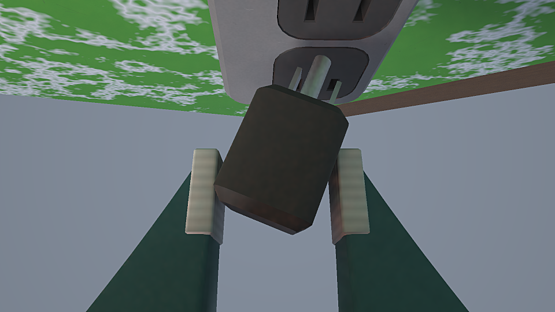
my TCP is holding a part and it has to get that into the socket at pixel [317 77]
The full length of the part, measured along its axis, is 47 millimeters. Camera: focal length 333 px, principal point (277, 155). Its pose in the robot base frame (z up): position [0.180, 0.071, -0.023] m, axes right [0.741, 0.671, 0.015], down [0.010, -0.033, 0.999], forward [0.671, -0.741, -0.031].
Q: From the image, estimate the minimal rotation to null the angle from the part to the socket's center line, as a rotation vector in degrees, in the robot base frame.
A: [-17, 15, -7]
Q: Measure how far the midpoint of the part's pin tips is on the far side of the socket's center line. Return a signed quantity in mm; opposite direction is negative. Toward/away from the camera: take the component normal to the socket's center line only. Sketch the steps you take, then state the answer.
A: Tip at (320, 70), socket at (317, 77)
Gap along the axis ≈ 5.4 mm
Pushed straight in, it lands at (319, 54)
Its miss has a component of 22.1 px nearer to the camera
Scale that way ≈ 1.77 px/mm
Offset = 22.1 / 1.77 = 12.5 mm
Final answer: -12.5
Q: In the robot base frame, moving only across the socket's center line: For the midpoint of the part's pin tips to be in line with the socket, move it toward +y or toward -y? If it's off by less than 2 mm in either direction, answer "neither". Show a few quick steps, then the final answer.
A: Move to the right ≈ -1.3 mm, along [0.63, 0.77, -0.06]
Move further from the camera ≈ 12.5 mm, along [0.75, -0.60, 0.28]
y: -1.3 × 0.77 + 12.5 × -0.6 = -8.5 mm
Final answer: -y
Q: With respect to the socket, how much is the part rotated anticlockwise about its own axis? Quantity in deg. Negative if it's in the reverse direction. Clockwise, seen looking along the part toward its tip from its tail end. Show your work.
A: Across its tip, its midline runs from (298, 62) to (343, 78)
Matched to the socket, that would run from (298, 61) to (343, 78)
So it's rolled about 2° anticlockwise
Final answer: 2
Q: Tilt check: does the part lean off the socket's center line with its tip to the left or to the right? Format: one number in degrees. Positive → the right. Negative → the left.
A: 24
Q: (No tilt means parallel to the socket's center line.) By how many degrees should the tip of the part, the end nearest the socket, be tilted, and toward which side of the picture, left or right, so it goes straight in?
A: 24° to the left
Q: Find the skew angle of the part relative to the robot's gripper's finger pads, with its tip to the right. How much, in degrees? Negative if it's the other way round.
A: 22
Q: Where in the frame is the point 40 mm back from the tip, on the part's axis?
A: (269, 195)
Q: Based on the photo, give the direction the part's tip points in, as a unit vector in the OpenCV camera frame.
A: [0.37, -0.90, 0.24]
